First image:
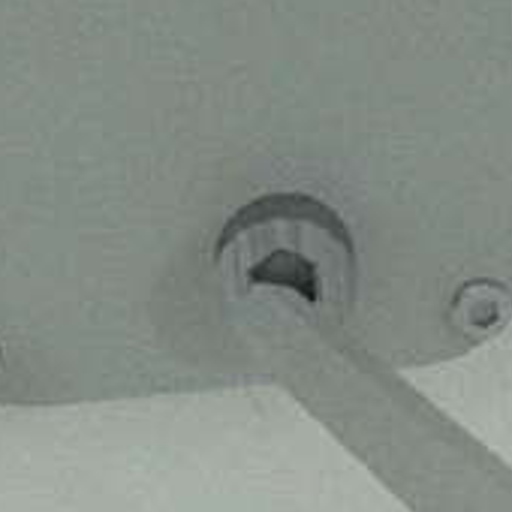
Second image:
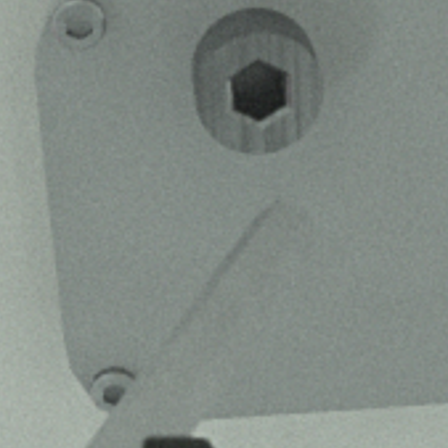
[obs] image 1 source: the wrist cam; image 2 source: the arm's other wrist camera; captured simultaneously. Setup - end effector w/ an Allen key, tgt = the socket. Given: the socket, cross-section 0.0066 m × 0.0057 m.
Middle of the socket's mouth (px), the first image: x=284, y=288
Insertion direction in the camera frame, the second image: [0.03, -0.49, 0.87]
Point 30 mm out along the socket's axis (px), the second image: x=283, y=213

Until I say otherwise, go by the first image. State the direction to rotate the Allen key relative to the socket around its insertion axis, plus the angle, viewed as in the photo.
clockwise, 8.4°

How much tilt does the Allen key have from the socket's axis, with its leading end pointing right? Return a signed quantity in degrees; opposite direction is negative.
-20.9

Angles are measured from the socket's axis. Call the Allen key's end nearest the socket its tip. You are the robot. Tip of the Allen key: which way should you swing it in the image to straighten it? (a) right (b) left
a
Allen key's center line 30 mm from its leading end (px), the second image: x=182, y=378
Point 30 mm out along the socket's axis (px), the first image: x=280, y=419
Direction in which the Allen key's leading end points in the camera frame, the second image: [0.39, -0.47, 0.79]

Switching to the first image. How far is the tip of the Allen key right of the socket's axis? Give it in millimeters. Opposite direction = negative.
-1.6
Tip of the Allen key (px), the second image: x=286, y=227
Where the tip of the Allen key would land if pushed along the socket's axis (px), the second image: x=268, y=142
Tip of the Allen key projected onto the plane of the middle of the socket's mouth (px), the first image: x=269, y=233
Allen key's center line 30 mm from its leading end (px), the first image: x=418, y=452
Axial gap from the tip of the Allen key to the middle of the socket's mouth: 21.6 mm

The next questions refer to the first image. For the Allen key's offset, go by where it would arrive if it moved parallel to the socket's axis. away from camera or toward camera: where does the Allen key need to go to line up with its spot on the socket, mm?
away from camera, 5.2 mm

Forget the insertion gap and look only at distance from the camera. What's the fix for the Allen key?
Move it away from the camera.
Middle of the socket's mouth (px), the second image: x=259, y=94
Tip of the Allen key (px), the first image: x=264, y=315
